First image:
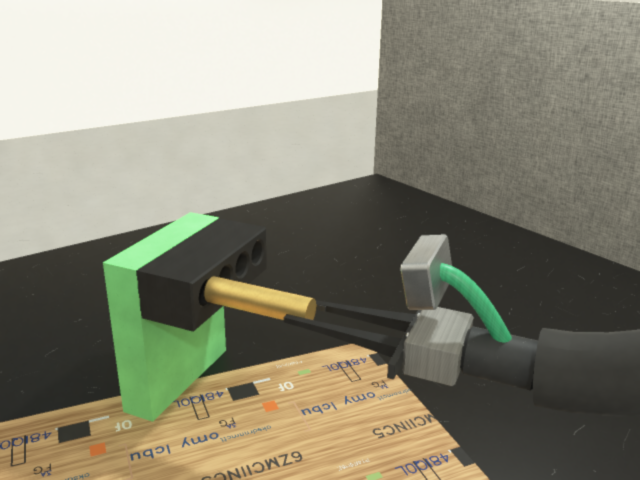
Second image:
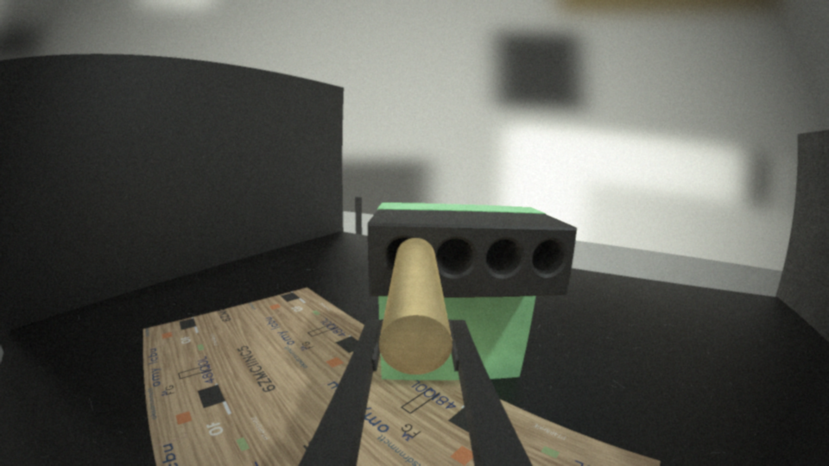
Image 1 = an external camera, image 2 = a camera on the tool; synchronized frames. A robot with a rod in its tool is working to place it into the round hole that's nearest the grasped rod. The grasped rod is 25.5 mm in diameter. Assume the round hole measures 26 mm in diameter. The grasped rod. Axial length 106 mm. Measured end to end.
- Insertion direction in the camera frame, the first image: [-0.92, -0.17, 0.35]
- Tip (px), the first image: (211, 289)
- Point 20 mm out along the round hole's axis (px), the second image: (403, 266)
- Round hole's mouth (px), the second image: (404, 257)
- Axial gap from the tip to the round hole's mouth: 0.1 mm
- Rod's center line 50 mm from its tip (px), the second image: (415, 285)
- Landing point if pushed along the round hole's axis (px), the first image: (211, 289)
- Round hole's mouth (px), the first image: (207, 293)
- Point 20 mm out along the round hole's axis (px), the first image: (225, 297)
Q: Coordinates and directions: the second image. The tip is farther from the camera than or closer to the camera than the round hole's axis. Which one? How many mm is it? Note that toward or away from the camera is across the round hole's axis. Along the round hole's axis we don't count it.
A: Closer, 0.8 mm
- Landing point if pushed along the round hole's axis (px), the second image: (415, 256)
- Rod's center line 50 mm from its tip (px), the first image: (256, 299)
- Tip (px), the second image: (415, 256)
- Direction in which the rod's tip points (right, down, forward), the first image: [-0.92, -0.17, 0.35]
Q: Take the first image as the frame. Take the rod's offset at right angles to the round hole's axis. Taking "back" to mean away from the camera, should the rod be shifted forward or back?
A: forward
